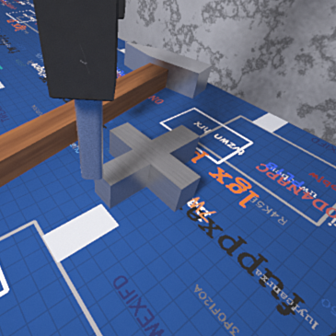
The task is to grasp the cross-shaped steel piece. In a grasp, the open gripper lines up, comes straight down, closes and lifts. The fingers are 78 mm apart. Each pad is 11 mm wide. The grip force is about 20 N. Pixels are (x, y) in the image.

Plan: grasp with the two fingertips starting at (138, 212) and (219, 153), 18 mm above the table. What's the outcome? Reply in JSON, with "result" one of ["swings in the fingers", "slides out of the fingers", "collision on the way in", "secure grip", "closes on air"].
{"result": "secure grip"}
